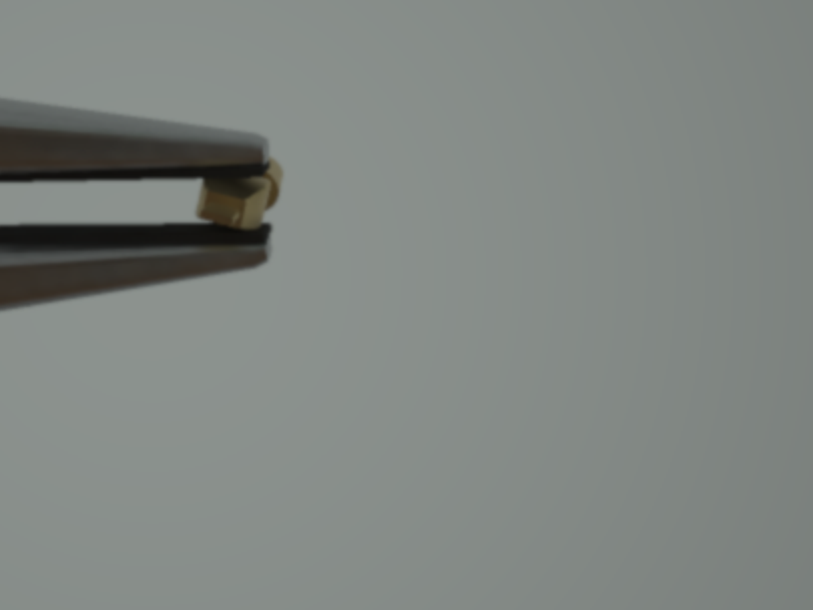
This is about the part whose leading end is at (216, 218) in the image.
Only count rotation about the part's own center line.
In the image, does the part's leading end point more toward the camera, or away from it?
toward
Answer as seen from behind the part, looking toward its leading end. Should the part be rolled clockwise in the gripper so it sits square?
yes
